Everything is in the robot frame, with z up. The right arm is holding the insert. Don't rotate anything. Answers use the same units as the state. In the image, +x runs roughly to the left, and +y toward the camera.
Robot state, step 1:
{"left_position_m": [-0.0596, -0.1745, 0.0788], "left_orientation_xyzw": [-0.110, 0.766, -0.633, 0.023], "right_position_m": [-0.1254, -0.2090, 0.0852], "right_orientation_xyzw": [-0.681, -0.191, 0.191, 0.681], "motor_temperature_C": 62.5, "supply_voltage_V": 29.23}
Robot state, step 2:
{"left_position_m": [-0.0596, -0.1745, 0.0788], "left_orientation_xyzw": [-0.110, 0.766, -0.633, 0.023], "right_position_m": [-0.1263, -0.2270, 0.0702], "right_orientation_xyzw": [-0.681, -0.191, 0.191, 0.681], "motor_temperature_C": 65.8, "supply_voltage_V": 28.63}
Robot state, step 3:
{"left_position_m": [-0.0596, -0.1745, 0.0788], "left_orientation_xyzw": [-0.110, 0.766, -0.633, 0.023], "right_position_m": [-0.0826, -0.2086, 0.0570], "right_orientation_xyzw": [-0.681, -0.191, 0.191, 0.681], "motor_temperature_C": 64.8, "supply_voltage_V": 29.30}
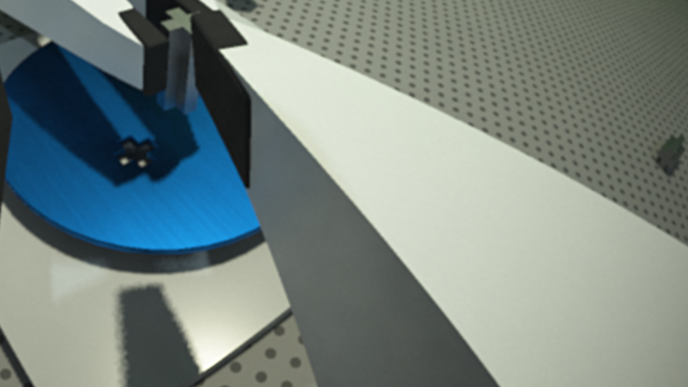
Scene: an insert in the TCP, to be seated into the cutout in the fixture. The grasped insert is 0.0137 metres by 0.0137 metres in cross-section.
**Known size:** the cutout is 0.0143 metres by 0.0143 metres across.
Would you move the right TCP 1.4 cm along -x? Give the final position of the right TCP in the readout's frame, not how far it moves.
[-0.0966, -0.2086, 0.0570]

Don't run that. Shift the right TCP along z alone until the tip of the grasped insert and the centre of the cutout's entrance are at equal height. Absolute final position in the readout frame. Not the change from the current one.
[-0.0826, -0.2086, 0.0367]
